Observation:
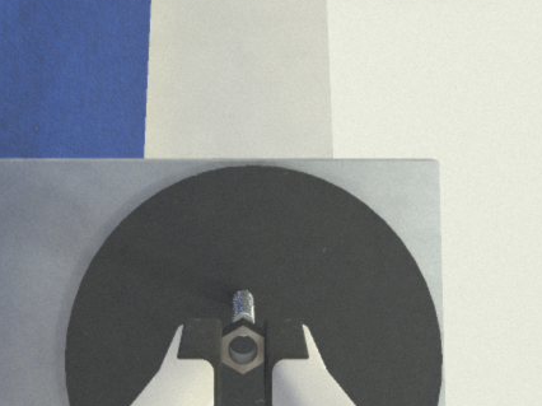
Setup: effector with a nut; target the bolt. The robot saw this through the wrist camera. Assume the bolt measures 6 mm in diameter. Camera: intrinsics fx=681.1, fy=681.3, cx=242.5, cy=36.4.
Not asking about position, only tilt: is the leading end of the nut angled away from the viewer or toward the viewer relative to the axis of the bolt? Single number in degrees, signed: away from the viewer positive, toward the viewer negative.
-5
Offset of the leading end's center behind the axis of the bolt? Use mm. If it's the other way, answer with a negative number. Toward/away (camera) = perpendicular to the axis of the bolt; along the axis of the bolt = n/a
0.4
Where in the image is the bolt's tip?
[243, 324]
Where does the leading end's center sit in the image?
[242, 339]
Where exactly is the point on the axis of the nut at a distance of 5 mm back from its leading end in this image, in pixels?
[243, 349]
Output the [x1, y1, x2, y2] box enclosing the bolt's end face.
[231, 312, 254, 336]
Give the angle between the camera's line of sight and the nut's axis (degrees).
24
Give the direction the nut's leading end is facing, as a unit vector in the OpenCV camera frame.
[0.00, 0.00, 1.00]
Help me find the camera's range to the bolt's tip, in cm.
18.6 cm
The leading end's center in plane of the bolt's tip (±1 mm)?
No
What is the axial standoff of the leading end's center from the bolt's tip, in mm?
9.9
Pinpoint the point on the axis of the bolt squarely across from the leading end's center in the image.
[243, 338]
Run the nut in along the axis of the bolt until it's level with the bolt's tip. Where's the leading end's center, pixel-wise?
[242, 326]
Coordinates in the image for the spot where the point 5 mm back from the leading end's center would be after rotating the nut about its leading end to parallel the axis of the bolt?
[242, 347]
